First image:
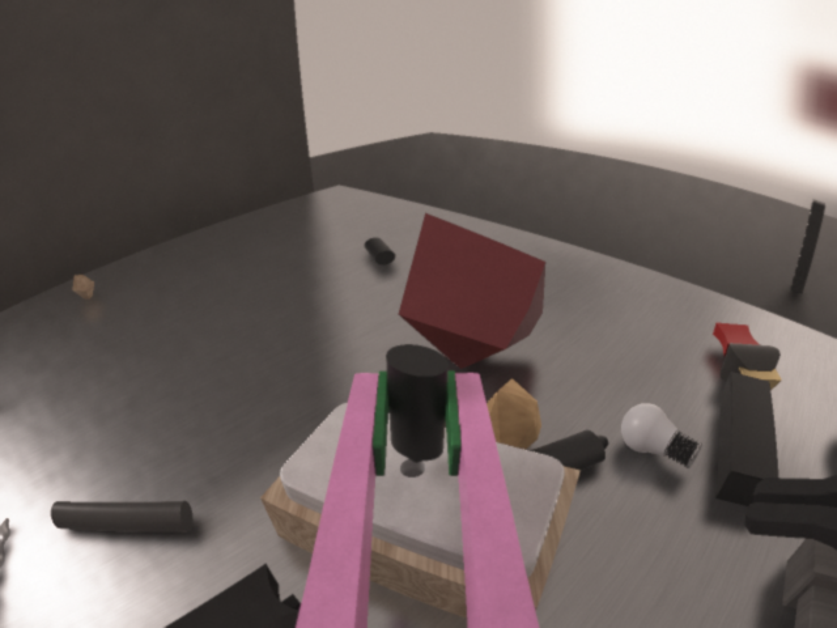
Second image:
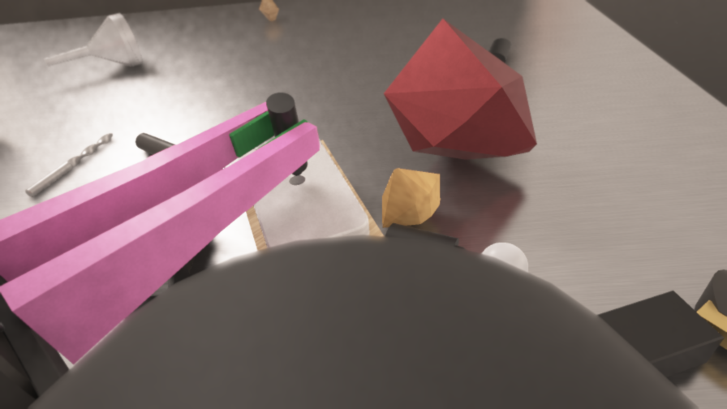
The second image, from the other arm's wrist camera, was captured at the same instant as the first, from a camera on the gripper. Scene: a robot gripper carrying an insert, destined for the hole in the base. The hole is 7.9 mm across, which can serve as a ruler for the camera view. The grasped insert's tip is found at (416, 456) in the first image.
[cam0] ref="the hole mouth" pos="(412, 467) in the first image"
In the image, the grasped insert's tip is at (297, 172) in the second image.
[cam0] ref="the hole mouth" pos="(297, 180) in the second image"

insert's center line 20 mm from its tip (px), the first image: (416, 410)
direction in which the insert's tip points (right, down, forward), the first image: [-0.01, 0.83, 0.56]
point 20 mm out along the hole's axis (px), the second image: (289, 144)
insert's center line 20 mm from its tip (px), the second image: (288, 137)
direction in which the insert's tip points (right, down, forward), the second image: [0.08, 0.71, 0.70]
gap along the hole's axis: 5.2 mm
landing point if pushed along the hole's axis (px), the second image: (299, 181)
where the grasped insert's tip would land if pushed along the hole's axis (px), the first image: (417, 468)
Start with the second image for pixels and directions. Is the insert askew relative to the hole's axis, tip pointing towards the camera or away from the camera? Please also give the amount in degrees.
5 degrees away
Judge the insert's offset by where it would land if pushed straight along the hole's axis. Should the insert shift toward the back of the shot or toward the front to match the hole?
Toward the back
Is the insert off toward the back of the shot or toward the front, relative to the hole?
Toward the front
